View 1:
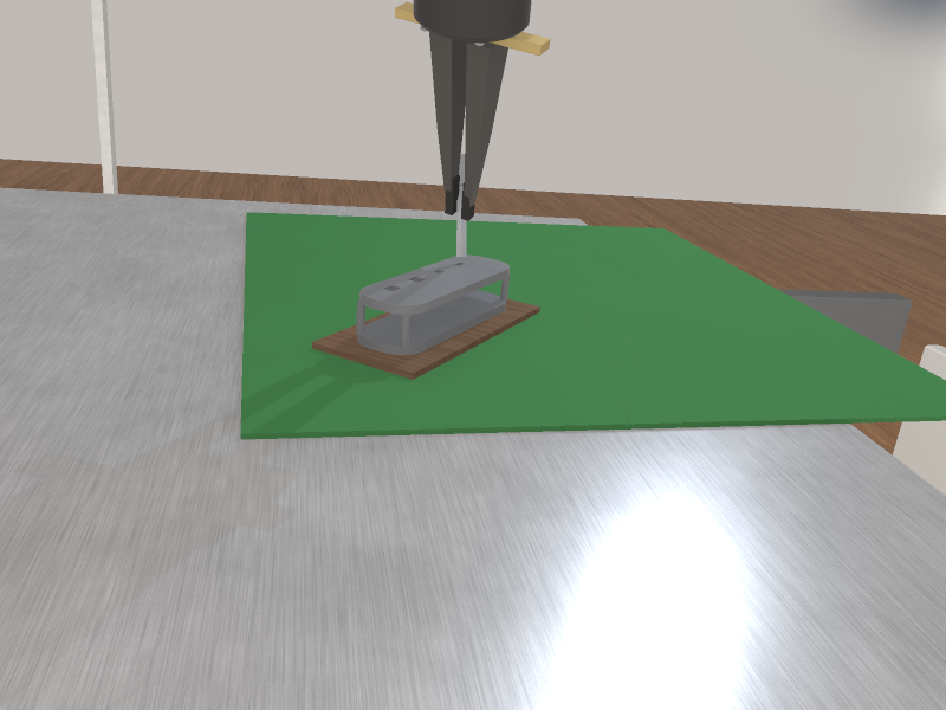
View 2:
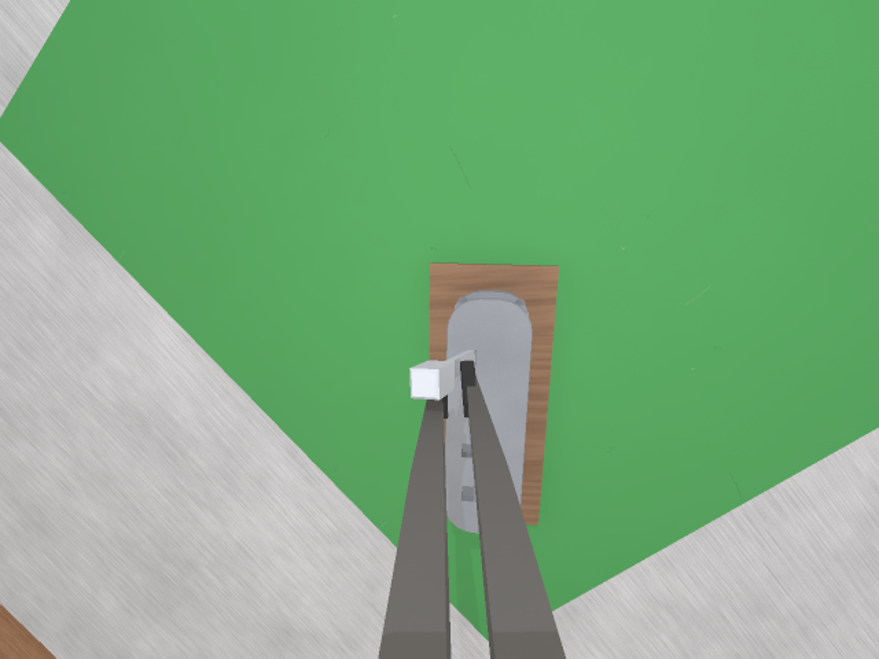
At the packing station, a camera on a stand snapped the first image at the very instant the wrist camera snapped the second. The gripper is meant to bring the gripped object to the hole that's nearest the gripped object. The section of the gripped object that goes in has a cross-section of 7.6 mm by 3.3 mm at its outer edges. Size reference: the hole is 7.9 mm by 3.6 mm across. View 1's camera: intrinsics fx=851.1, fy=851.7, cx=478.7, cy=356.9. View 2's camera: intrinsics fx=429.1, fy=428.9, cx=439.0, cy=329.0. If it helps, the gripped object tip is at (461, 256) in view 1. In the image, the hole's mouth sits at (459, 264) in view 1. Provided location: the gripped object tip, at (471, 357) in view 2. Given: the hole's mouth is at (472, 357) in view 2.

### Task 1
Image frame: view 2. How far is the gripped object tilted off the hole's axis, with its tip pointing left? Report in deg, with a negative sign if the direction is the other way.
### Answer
-12
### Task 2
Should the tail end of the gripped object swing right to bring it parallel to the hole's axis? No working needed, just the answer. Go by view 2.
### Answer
Yes
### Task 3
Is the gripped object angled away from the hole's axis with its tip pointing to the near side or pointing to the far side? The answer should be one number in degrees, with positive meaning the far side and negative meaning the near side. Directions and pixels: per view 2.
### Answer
7
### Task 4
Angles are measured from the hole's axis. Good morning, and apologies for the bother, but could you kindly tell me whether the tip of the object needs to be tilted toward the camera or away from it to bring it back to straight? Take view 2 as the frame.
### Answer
Toward
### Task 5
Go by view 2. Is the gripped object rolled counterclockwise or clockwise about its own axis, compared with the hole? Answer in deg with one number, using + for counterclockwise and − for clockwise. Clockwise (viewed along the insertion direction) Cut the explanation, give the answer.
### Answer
4
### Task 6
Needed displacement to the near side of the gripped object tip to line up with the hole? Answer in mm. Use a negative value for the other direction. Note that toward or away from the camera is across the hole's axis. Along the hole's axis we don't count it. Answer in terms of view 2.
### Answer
-1.5
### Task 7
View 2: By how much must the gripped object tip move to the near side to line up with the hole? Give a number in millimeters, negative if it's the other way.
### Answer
-1.5
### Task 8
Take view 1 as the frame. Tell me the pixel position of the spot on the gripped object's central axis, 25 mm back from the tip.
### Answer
(461, 218)
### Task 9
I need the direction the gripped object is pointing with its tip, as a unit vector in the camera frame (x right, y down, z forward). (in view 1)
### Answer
[-0.01, 0.99, 0.14]
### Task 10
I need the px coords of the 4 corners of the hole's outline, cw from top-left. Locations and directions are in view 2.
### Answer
(469, 349), (476, 350), (475, 365), (468, 364)
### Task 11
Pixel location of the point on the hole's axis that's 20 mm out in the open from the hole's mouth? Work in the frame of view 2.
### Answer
(469, 371)
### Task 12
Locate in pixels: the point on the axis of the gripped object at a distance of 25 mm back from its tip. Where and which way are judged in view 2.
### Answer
(457, 365)
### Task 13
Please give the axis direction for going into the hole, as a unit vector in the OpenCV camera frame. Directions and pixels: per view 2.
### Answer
[0.14, -0.24, 0.96]
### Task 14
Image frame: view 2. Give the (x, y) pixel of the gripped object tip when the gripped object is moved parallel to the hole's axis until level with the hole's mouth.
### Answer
(472, 354)
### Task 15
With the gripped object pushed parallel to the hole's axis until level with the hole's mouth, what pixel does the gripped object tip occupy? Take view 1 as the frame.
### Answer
(460, 263)
